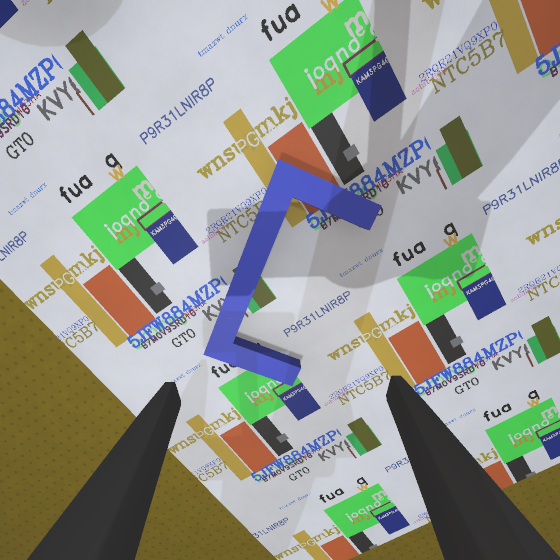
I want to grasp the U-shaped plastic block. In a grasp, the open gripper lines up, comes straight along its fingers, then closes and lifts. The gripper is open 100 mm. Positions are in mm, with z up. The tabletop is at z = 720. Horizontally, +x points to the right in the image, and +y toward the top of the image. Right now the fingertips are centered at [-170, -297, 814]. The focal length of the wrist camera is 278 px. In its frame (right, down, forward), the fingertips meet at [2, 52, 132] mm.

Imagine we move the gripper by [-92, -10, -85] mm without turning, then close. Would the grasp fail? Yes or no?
Yes

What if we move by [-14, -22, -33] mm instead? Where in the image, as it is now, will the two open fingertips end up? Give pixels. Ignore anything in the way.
[176, 387] and [340, 382]

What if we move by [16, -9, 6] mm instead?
[211, 415] and [425, 409]
